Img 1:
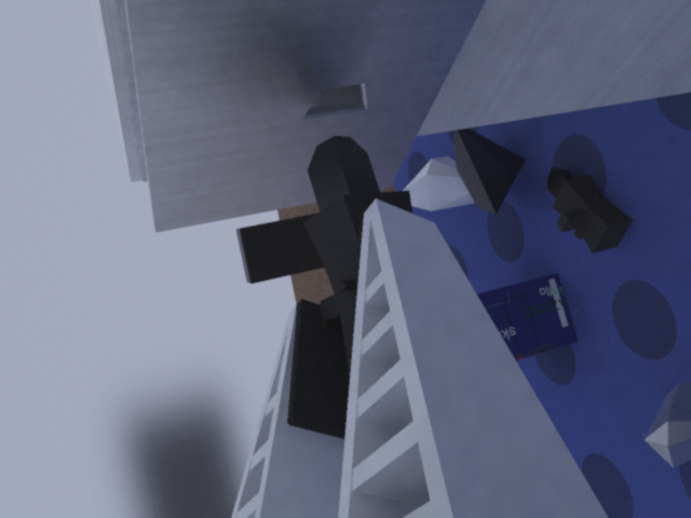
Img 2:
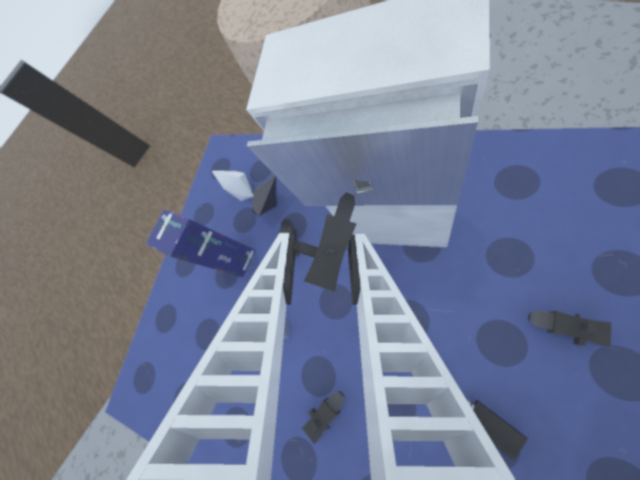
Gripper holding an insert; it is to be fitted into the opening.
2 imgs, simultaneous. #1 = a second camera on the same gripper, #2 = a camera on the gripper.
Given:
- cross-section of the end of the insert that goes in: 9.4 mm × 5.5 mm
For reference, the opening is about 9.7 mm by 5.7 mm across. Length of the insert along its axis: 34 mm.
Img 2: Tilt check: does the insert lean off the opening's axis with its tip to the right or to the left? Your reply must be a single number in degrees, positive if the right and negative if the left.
+10

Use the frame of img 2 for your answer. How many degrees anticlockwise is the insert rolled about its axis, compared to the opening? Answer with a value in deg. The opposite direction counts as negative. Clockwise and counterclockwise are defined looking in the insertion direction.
-20

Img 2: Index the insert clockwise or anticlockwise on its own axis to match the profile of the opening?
Anticlockwise

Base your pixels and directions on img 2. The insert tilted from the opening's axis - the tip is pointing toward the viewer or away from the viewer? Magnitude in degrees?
4 degrees toward

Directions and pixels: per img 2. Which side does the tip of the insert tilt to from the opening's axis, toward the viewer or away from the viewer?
Toward

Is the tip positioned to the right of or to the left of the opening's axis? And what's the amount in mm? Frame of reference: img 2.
3.9 mm left

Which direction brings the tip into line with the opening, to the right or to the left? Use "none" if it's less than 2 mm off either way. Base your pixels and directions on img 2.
Right
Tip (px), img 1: [335, 140]
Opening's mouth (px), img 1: [339, 100]
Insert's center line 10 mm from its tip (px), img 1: [355, 202]
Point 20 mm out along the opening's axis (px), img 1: [385, 216]
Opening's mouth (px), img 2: [362, 186]
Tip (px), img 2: [349, 195]
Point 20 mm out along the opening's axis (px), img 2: [355, 239]
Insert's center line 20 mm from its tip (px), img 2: [332, 248]
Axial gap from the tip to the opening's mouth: 4.3 mm
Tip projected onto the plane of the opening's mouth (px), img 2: [351, 184]
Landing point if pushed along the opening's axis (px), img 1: [327, 117]

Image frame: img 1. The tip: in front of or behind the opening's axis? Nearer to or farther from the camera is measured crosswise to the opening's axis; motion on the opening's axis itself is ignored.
Behind

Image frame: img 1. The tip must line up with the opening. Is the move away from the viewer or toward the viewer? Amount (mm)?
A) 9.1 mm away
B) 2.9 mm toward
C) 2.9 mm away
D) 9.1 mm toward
B
